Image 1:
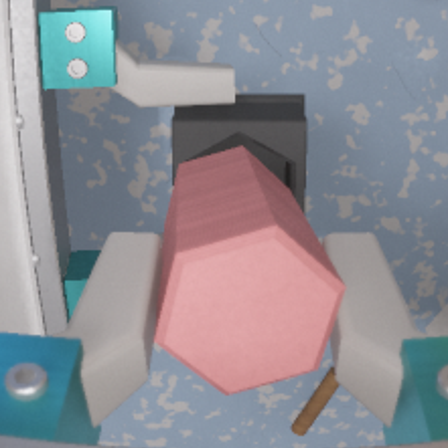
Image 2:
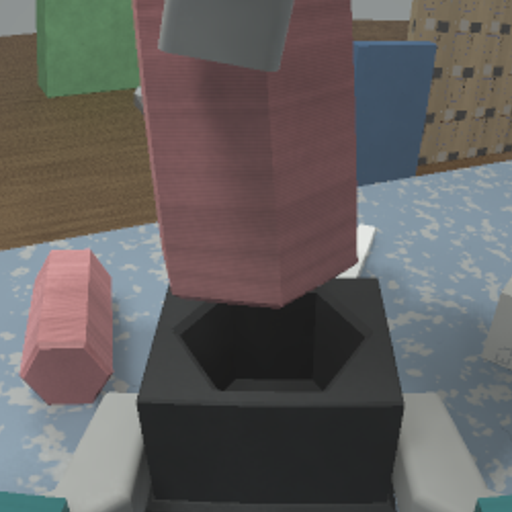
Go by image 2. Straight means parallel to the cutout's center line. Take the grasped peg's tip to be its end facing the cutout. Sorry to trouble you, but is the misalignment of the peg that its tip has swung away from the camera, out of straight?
No
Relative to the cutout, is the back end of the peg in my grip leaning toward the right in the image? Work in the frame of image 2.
No
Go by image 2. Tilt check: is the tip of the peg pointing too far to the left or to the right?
right
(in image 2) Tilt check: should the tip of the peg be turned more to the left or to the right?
left
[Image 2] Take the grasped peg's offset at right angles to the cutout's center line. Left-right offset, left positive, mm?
2.1 mm
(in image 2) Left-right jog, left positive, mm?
-2.1 mm
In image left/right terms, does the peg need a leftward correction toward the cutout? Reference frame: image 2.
No
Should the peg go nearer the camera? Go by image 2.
No
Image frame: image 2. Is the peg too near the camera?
Yes
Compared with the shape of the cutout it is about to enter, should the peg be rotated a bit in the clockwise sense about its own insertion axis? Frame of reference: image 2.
No
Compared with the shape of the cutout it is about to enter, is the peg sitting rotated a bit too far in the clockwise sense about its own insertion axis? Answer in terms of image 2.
Yes
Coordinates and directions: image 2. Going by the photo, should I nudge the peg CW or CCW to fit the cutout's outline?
Nudge it 14° CCW.
